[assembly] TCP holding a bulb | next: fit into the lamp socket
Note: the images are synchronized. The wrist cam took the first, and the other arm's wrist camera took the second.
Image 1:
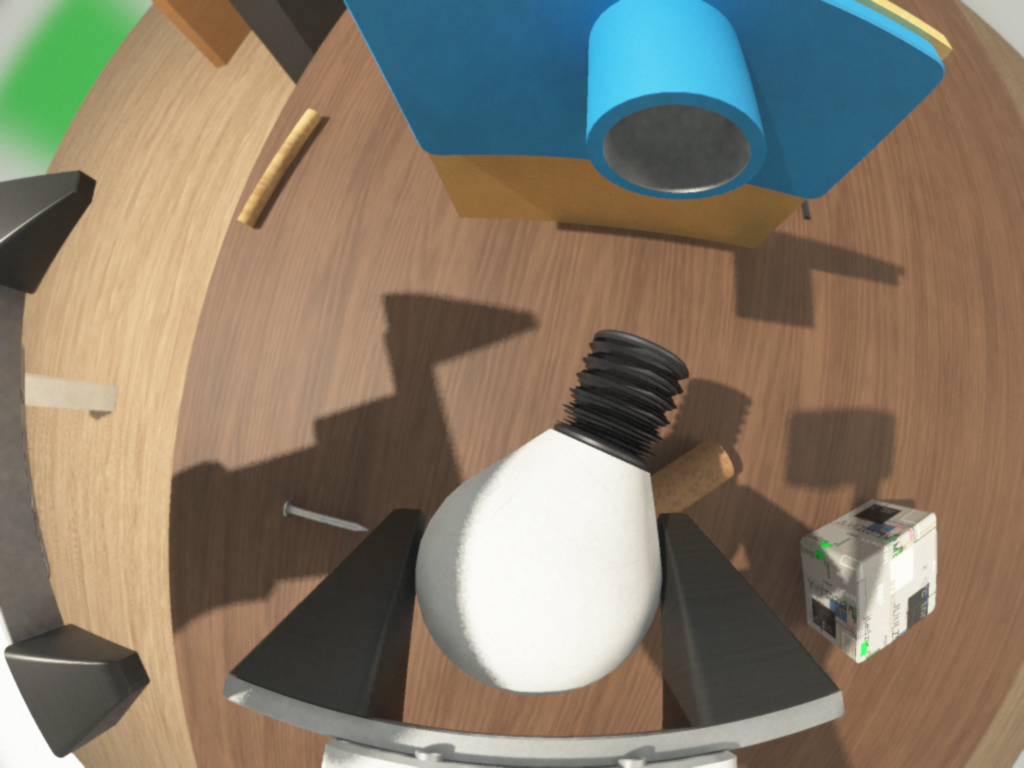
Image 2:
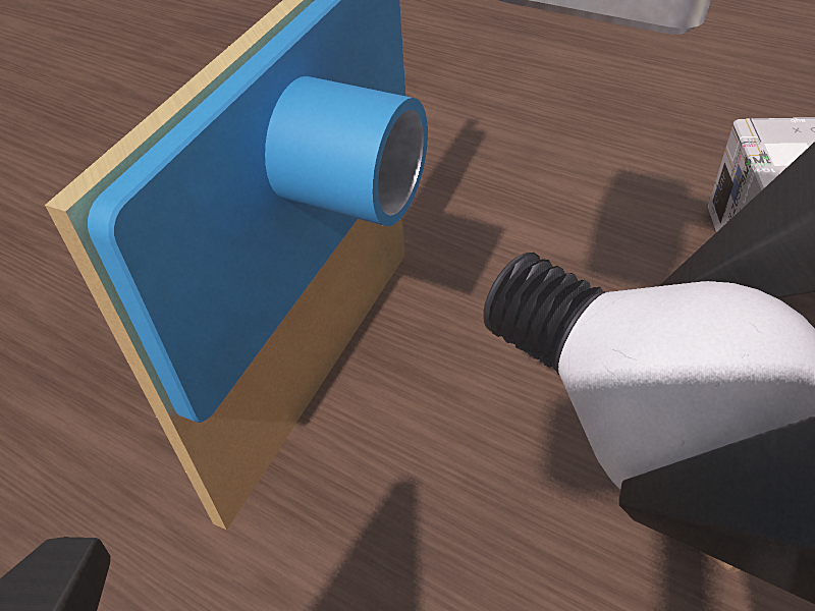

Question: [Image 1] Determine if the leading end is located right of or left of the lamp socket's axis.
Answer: left
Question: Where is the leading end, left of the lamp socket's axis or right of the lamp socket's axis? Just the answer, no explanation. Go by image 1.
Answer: left
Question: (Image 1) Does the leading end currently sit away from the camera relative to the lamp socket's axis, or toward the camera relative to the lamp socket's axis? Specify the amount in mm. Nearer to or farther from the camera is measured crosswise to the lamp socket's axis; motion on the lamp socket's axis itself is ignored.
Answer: away, 36.6 mm
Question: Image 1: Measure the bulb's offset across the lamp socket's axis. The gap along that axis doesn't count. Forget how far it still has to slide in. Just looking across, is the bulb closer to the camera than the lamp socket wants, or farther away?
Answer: farther away
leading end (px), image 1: [642, 352]
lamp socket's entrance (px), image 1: [676, 154]
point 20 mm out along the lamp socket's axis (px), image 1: [681, 251]
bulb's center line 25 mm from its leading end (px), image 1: [601, 447]
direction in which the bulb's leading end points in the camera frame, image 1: [0.42, -0.91, 0.06]
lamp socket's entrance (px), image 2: [401, 163]
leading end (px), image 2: [509, 291]
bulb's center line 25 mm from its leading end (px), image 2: [584, 333]
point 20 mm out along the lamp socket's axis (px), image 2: [474, 180]
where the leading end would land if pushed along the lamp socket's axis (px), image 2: [411, 263]
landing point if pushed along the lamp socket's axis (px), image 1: [646, 237]
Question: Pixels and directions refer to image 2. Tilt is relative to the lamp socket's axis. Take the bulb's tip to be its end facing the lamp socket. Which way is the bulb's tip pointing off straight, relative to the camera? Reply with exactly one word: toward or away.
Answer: away
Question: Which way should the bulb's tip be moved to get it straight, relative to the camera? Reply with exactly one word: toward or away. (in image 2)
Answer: toward
